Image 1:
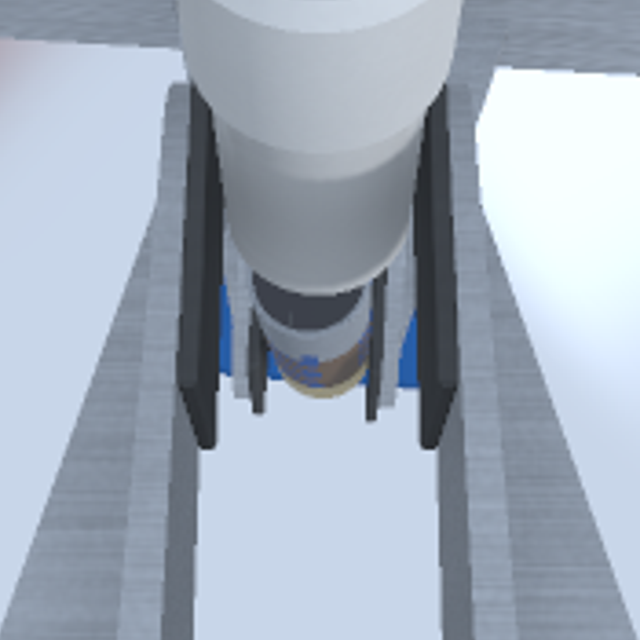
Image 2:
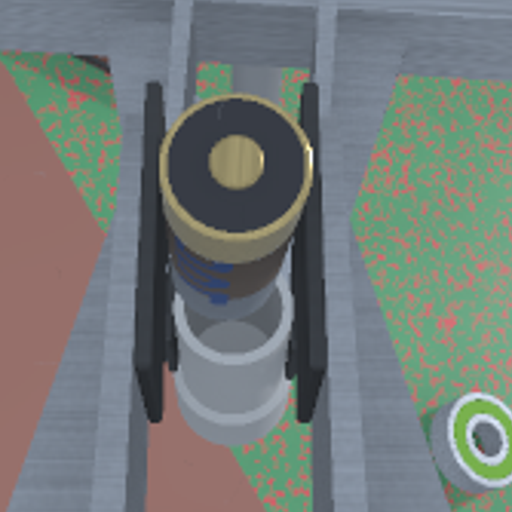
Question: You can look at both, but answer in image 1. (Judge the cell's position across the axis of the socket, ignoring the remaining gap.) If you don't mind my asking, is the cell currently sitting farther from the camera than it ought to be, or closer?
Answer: farther
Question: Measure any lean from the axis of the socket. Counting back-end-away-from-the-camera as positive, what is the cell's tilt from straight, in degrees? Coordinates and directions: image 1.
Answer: 10 degrees
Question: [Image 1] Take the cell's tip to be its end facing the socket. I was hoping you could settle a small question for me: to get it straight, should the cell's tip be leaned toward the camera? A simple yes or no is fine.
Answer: No
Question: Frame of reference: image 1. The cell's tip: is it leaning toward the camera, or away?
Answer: toward
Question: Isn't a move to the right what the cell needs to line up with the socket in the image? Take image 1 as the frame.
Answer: Yes
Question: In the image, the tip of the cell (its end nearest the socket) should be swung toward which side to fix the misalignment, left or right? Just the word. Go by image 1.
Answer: right
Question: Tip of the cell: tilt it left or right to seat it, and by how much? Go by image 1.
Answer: Right by 2°
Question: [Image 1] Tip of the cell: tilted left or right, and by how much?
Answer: Left by 2°
